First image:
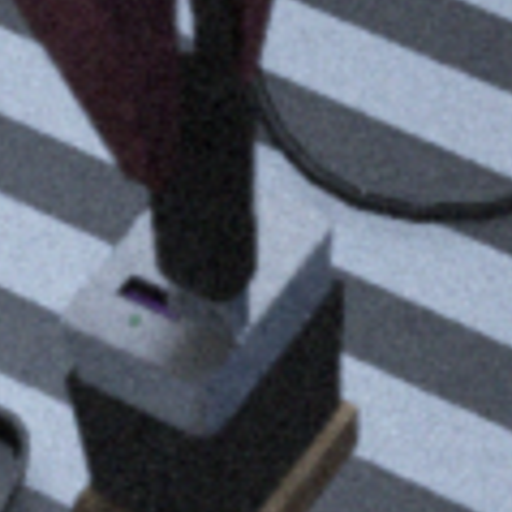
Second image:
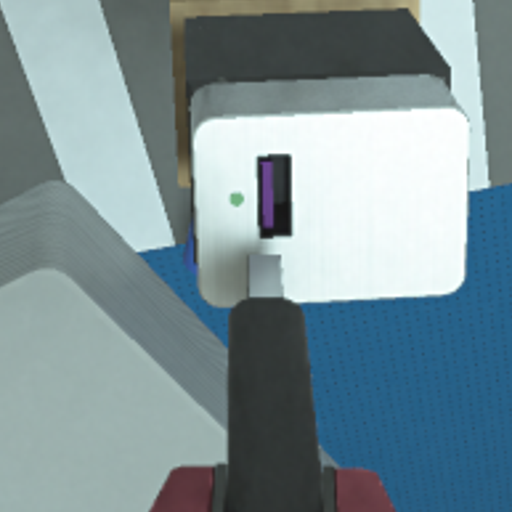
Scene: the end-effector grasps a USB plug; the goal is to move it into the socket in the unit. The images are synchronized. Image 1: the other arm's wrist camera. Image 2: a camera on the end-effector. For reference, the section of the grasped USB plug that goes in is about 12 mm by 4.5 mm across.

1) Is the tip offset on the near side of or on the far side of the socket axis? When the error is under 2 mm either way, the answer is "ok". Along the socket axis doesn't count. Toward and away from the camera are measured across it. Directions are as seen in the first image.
near side
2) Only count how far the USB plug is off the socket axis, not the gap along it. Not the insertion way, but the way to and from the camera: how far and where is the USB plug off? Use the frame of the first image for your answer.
9.4 mm too close to the camera
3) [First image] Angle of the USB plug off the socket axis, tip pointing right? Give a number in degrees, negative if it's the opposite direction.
-1
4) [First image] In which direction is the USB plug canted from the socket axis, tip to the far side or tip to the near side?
far side
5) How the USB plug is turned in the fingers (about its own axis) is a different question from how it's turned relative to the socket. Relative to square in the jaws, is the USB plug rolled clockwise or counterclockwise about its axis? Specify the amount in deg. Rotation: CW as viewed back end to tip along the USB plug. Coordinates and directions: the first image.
0 degrees
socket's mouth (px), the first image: x=154, y=297
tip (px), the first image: x=209, y=318
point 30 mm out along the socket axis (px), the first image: x=133, y=156
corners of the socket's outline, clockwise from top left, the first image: x=131, y=273, x=195, y=301, x=177, y=323, x=113, y=294
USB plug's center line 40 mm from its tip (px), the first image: x=197, y=130
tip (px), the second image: x=263, y=292
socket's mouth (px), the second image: x=274, y=196
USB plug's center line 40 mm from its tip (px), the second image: x=273, y=492
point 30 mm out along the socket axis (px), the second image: x=295, y=301
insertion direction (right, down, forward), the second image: [-0.08, -0.32, 0.95]
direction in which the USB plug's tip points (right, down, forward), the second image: [-0.04, -0.38, 0.92]
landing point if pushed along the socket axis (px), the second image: x=261, y=277
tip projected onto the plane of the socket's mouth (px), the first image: x=211, y=336
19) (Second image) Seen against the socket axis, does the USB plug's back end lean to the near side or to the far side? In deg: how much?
far side, 3 degrees
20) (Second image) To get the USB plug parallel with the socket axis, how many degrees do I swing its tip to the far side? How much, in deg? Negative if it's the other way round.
3
